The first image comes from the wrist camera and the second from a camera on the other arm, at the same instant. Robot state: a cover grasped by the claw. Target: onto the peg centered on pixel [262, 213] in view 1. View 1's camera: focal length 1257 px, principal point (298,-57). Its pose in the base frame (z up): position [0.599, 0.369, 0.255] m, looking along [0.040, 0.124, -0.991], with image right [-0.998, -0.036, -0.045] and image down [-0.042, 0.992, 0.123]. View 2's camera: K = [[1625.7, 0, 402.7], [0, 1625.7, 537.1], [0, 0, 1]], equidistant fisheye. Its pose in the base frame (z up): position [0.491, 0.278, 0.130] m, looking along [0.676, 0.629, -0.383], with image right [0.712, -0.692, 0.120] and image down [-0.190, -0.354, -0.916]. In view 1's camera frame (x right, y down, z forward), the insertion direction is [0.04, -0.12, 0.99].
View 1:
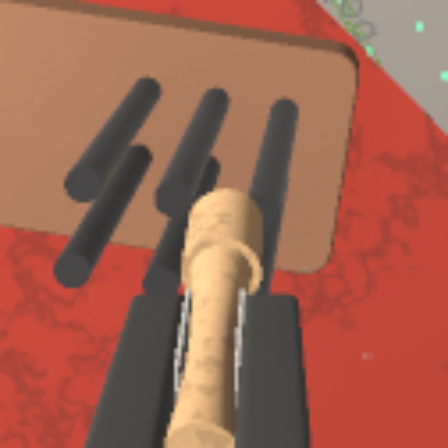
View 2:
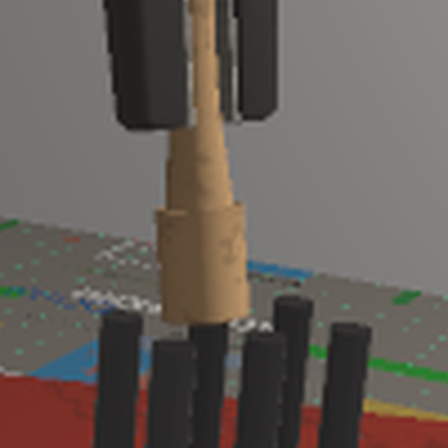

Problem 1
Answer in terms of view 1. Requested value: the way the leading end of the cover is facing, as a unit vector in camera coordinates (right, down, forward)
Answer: [0.00, -0.29, 0.96]
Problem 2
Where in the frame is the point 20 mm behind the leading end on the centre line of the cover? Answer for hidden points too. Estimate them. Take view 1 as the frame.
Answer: (218,296)
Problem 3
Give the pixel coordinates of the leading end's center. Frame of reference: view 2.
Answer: (205,317)
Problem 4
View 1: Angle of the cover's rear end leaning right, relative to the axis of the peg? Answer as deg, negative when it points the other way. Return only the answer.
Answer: 4.8
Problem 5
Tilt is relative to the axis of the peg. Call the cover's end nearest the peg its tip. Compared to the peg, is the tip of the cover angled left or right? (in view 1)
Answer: Left.
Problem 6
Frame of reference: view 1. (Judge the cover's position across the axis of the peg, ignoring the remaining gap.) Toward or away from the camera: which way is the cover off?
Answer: Away from the camera
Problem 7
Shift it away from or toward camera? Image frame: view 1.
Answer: Toward
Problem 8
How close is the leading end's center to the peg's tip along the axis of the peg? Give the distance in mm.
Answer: 2.8 mm
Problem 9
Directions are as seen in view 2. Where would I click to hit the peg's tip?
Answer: (174,344)
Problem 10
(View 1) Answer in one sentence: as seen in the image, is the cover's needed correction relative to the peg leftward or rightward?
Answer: Its needed correction is rightward.
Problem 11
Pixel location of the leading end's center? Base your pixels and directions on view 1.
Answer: (226,221)
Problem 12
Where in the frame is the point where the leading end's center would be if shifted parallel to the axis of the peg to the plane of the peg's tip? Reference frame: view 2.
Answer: (203,338)
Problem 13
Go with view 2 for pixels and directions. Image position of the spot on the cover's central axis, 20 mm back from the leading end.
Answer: (196,161)
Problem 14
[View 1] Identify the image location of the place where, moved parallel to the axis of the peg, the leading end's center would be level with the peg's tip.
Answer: (228,215)
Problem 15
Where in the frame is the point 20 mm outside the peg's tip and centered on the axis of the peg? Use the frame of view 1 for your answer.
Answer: (251,262)
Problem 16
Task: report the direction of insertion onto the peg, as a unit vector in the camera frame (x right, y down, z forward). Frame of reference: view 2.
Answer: [-0.12, 0.92, 0.38]
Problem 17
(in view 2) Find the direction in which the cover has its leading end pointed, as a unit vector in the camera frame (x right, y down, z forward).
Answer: [0.03, 0.95, 0.31]
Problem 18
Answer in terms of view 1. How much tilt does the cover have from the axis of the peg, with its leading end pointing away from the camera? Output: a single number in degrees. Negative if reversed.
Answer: -8.8
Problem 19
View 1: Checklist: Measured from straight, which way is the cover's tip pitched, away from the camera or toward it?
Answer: The tip is pitched 8.8° toward the camera.
